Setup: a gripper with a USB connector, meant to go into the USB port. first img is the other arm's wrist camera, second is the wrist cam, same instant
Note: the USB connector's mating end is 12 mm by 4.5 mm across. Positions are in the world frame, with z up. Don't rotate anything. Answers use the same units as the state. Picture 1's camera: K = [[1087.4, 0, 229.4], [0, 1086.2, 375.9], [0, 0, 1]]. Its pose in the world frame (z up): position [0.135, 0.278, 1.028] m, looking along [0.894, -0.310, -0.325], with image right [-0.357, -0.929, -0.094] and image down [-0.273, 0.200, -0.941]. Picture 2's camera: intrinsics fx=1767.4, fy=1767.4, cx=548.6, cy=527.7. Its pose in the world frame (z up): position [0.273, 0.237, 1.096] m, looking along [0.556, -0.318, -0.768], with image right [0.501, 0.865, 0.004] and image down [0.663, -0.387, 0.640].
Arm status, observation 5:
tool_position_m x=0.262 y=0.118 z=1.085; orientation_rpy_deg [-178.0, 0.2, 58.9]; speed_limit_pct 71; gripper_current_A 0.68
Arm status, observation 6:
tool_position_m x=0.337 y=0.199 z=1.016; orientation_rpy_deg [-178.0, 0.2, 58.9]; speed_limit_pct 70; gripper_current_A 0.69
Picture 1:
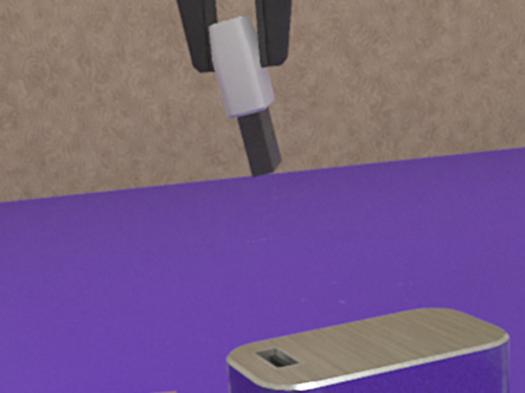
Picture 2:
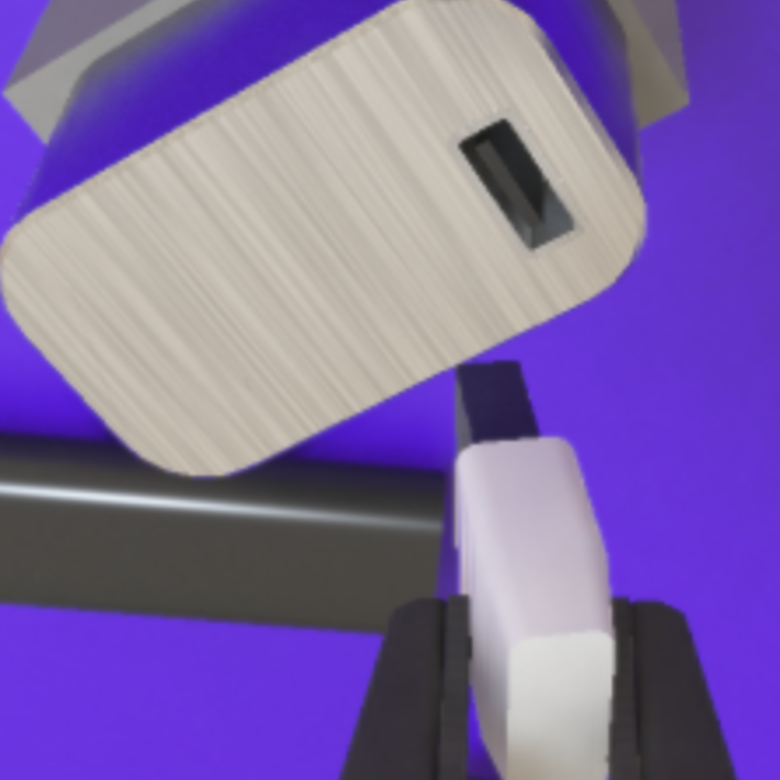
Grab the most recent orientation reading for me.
[-178.0, 0.2, 58.9]
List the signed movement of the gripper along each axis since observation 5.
x=0.075 y=0.081 z=-0.069
